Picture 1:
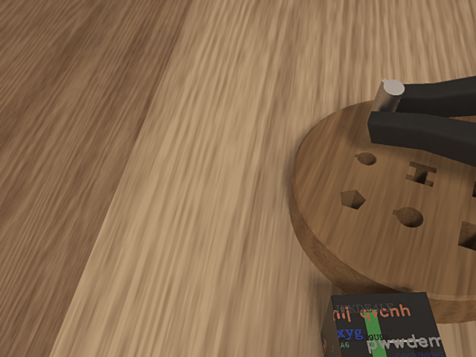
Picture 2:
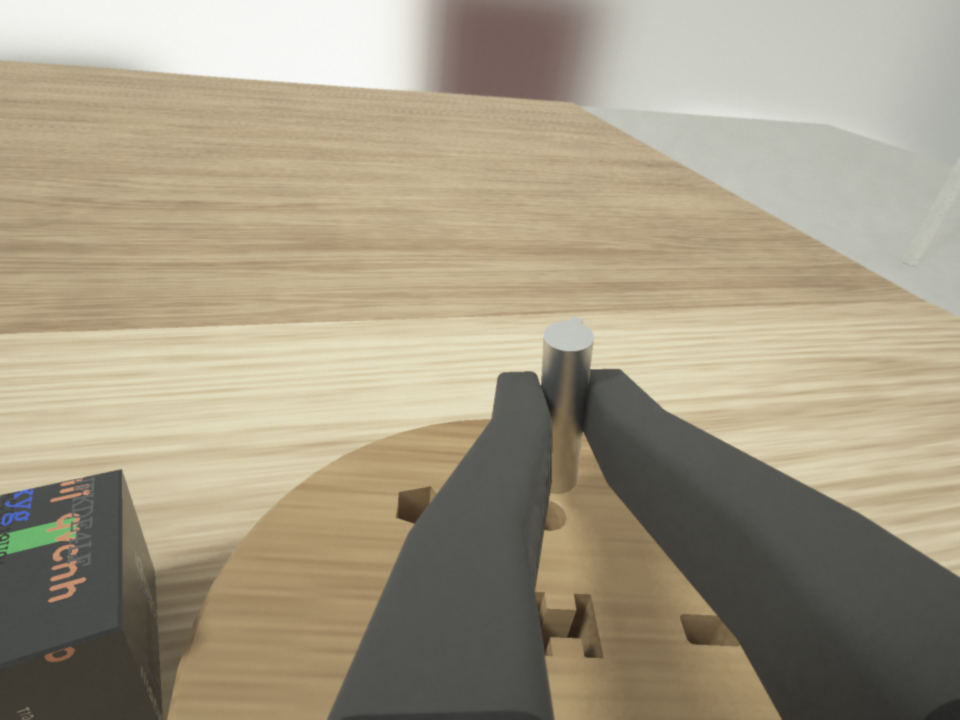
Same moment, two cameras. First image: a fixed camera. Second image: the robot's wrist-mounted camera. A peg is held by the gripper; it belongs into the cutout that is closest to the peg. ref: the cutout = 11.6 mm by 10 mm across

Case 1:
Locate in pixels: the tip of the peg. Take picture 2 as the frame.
(556, 477)

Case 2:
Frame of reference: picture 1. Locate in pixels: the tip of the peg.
(371, 141)

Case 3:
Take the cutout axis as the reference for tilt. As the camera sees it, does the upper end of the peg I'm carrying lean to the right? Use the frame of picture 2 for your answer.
No

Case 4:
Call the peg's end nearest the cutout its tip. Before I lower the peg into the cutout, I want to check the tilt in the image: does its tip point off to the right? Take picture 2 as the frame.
Yes

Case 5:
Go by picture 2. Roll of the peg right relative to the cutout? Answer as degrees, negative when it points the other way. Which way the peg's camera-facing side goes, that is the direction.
-23

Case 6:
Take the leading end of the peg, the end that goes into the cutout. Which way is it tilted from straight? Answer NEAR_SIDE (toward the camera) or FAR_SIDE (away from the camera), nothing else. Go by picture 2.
FAR_SIDE

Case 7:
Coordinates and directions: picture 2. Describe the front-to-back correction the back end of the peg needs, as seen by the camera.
Leaning away from the camera

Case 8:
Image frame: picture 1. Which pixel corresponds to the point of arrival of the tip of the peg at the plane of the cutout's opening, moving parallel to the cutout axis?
(367, 158)

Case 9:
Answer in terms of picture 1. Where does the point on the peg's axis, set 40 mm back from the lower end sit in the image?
(392, 90)

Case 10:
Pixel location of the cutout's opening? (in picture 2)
(547, 513)

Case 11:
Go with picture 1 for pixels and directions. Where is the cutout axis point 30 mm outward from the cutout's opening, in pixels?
(378, 117)

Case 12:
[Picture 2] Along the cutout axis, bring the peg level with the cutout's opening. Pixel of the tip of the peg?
(547, 513)

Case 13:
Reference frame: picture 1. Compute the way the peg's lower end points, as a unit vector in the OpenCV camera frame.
[-0.04, 0.53, 0.85]

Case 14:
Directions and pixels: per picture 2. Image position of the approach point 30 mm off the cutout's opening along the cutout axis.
(570, 422)

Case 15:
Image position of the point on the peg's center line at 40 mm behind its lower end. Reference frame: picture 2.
(567, 345)

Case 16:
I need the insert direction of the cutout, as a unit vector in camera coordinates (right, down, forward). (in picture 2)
[-0.11, 0.83, 0.55]

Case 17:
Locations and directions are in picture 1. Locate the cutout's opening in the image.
(367, 158)
